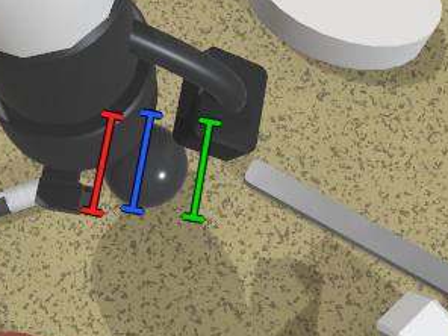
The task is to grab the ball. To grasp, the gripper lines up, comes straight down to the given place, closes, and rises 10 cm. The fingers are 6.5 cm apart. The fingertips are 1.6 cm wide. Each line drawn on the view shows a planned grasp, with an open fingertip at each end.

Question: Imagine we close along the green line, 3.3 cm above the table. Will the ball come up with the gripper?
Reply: No
